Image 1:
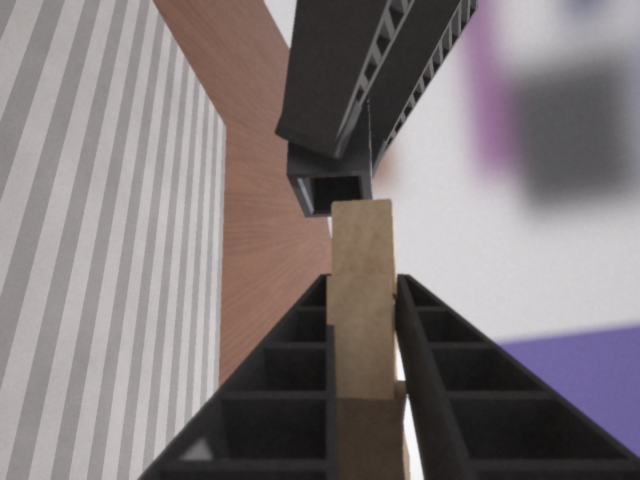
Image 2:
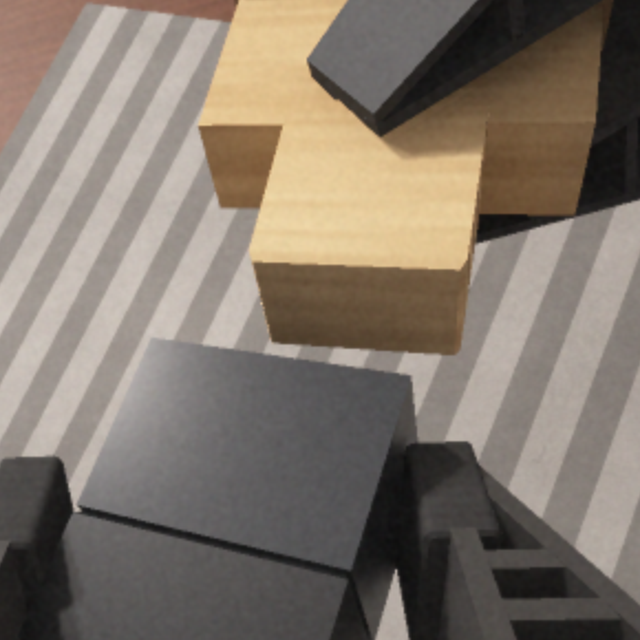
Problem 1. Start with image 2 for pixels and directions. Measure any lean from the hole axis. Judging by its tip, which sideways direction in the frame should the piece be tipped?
Left
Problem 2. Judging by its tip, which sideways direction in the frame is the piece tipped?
Right
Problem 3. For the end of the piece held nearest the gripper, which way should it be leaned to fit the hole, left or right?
right
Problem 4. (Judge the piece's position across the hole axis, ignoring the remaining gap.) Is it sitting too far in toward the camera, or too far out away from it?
Too far in toward the camera
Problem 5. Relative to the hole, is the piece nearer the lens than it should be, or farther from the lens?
Nearer
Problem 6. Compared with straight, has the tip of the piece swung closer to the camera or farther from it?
closer
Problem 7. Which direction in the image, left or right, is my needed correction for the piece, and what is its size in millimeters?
Left, 3.2 mm
